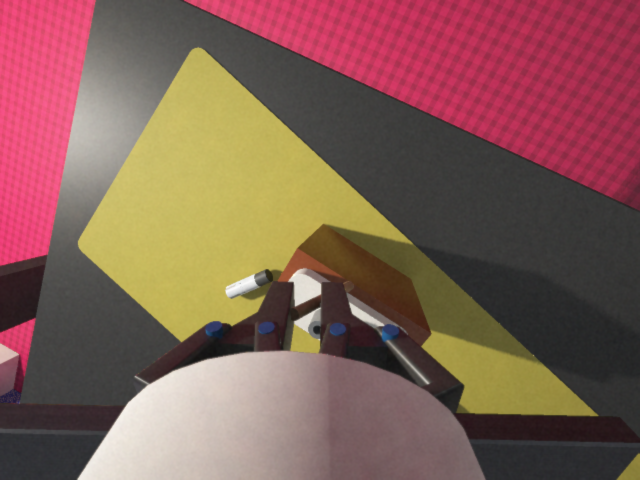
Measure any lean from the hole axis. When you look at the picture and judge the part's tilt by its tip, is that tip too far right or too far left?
The tip is too far right.
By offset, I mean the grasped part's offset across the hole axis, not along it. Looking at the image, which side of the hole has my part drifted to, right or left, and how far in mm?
Right, 9.2 mm
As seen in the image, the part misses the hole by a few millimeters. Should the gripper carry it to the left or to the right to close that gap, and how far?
To the left, 9.2 mm
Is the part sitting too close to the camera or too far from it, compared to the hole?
Too close
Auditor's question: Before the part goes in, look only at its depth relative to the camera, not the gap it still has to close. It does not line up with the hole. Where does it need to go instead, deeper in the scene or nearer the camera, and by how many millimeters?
Deeper in the scene, 35.0 mm
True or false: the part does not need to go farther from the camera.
False
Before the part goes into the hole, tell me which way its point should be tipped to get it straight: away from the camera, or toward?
Toward
